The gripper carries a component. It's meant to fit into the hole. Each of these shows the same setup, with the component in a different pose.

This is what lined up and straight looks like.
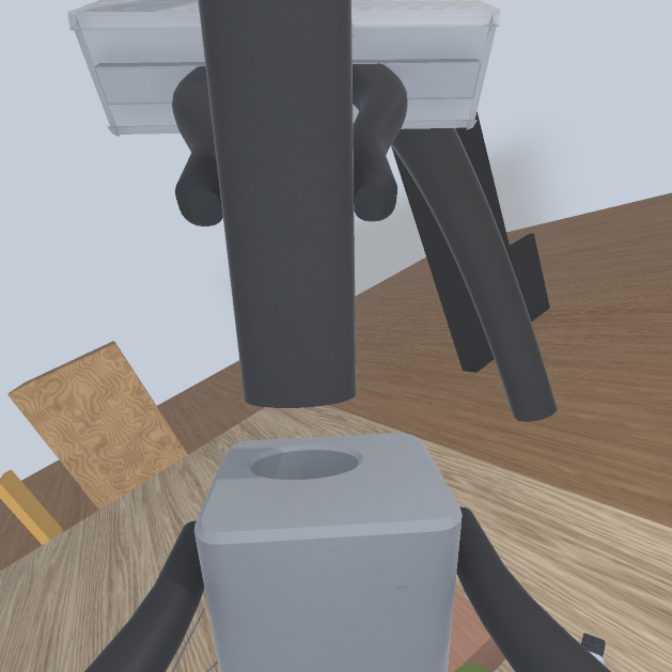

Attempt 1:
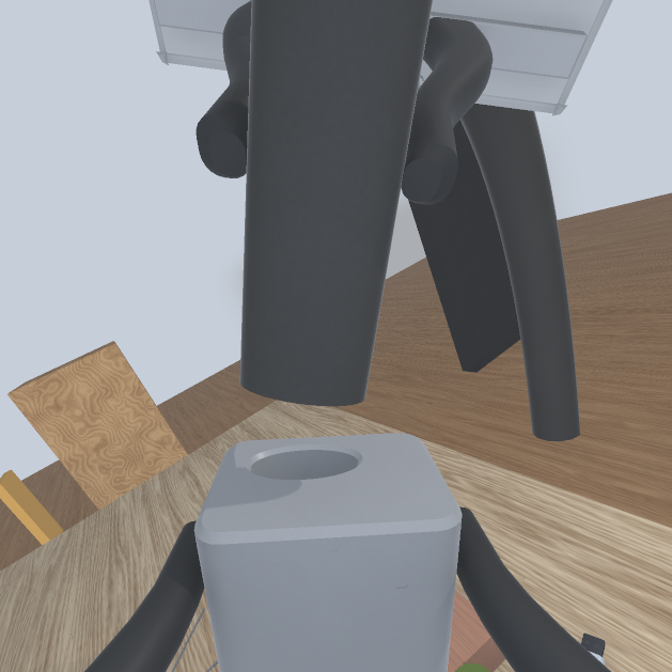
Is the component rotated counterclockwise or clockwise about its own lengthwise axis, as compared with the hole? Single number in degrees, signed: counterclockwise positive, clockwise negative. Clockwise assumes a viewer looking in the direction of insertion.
-7
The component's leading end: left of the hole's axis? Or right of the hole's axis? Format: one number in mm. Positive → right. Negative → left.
1
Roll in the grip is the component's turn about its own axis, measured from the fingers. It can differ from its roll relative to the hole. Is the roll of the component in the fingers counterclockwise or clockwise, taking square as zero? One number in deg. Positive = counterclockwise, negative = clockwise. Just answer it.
0
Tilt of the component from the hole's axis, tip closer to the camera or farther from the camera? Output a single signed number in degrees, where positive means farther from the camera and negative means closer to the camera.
5
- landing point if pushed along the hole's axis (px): (308, 481)

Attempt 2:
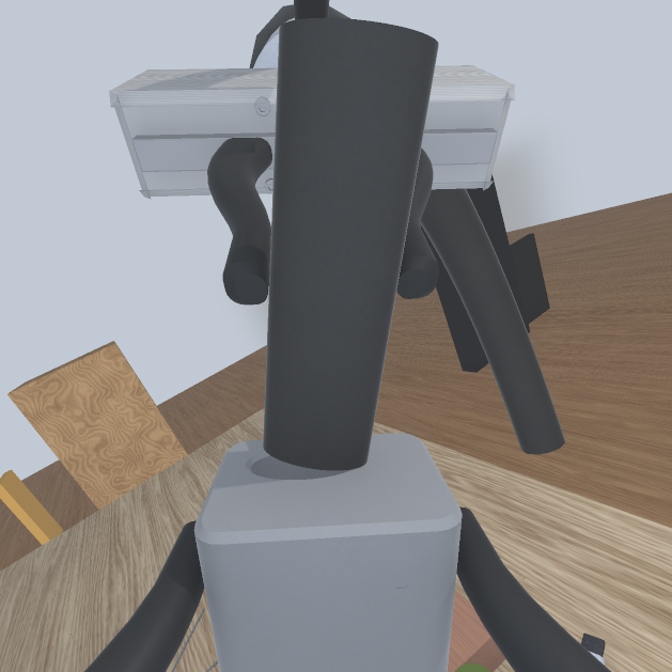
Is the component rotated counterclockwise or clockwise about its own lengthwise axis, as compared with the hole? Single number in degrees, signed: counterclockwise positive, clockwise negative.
-9
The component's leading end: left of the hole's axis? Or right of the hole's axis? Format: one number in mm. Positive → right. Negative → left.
2
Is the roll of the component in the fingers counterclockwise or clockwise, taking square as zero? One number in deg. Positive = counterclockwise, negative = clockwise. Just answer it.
-10
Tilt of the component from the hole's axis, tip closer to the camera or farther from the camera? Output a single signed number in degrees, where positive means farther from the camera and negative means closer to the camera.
6
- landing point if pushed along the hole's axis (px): (315, 459)

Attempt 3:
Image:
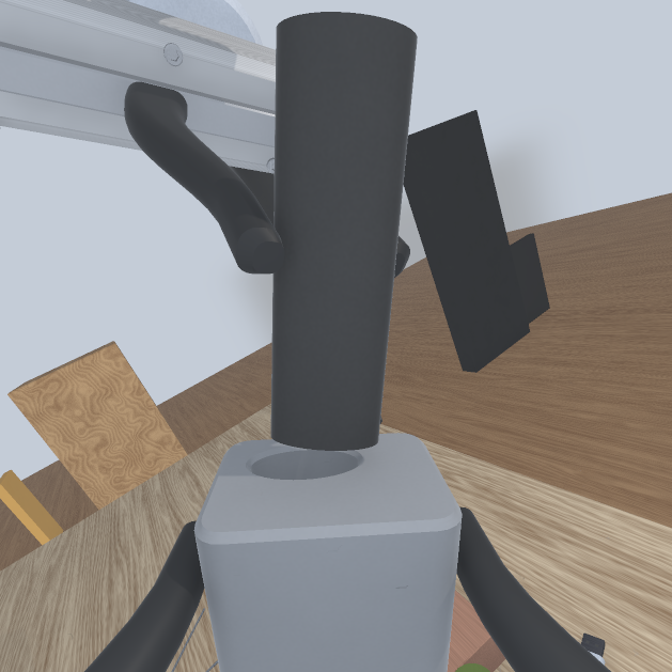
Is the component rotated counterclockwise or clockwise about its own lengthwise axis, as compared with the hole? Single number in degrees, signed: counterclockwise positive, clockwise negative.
-3
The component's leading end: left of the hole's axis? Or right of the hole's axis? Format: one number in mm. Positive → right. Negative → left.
5
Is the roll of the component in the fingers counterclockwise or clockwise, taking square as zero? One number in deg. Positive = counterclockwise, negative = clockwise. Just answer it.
-28
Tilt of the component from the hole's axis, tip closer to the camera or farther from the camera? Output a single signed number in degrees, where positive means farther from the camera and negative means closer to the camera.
-3
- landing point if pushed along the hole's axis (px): (325, 460)

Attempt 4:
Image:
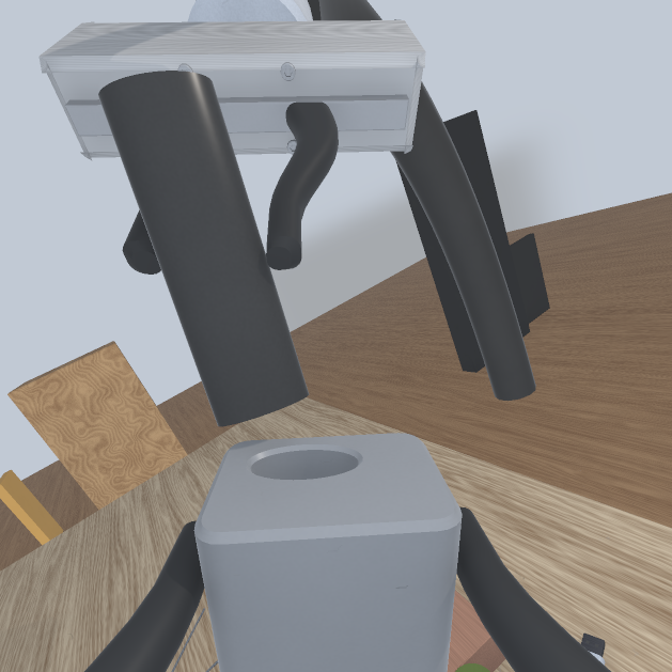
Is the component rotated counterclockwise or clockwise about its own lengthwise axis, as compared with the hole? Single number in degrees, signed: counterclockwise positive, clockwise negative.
18
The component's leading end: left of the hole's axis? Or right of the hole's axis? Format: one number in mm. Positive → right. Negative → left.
-8
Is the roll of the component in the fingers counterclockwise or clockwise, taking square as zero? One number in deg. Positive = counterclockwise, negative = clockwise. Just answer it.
17
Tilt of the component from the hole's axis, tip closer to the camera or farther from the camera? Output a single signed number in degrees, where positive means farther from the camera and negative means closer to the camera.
-10
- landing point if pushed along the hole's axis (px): (267, 435)

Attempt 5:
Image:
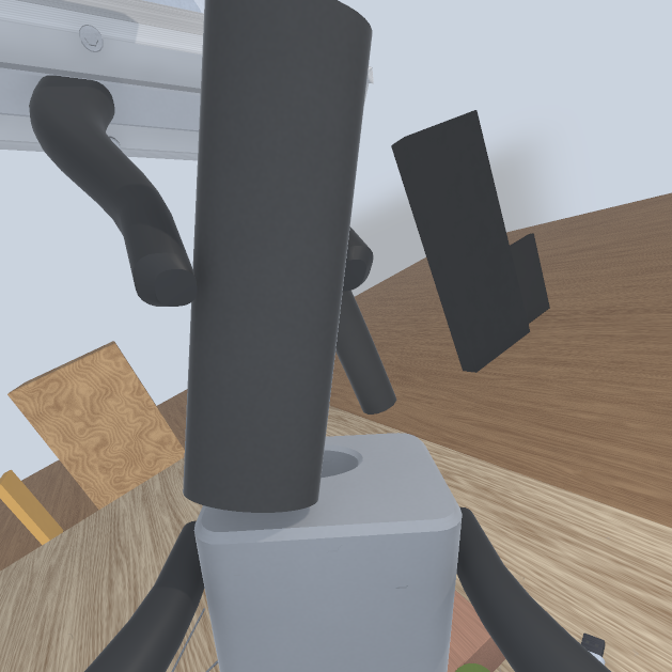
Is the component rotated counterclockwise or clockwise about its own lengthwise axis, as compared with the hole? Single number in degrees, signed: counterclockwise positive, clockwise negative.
2
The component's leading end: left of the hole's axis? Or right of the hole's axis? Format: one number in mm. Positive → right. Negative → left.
-11
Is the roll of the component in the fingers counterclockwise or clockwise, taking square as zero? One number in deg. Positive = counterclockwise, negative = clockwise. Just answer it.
-22
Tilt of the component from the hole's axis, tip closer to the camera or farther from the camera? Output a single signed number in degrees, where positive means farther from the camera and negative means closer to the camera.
-7
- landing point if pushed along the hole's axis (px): (254, 514)

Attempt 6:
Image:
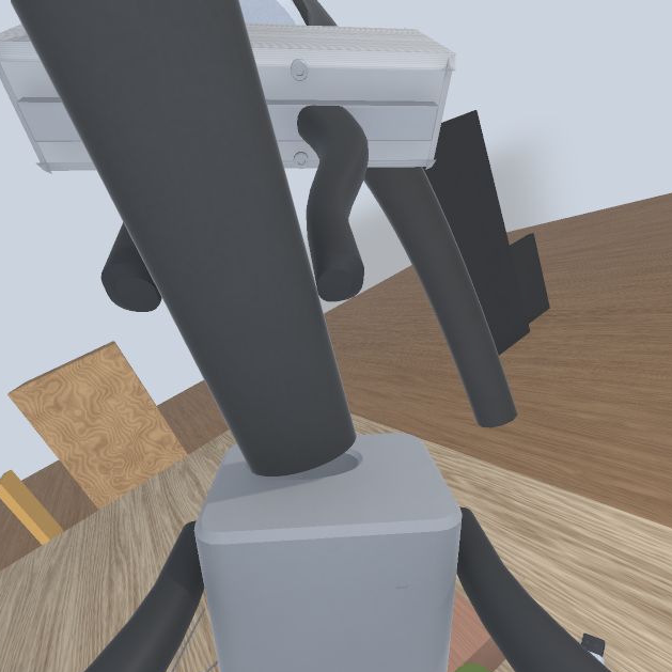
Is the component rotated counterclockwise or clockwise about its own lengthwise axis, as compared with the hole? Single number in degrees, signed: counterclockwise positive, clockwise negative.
5
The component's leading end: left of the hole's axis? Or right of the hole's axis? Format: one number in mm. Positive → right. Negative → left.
0
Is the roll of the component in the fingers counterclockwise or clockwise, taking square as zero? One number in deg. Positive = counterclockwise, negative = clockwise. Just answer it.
2
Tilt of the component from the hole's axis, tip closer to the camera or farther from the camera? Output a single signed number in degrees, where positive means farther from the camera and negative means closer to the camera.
14
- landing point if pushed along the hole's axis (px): (303, 468)

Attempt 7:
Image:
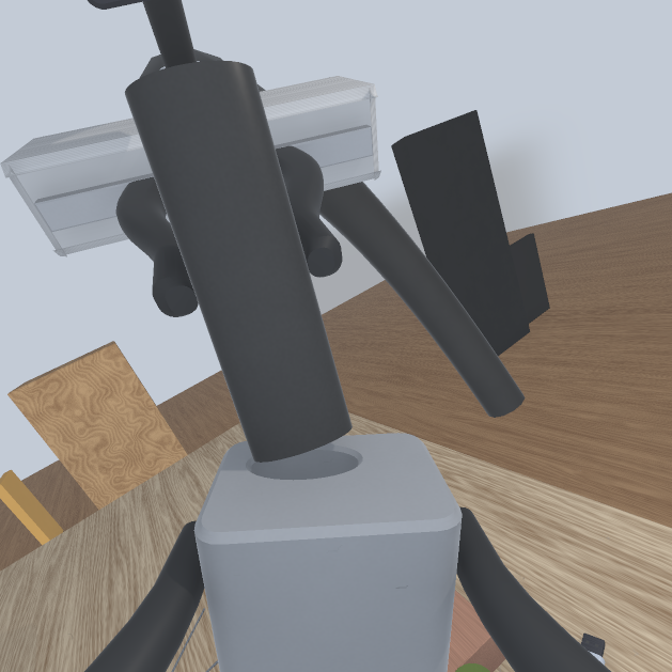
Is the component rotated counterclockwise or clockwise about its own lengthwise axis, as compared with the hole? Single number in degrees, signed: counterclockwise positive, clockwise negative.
11
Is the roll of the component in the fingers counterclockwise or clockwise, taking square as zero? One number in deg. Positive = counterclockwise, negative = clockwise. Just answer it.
2
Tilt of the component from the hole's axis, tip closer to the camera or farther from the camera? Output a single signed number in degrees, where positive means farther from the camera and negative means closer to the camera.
-7
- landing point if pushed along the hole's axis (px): (304, 454)
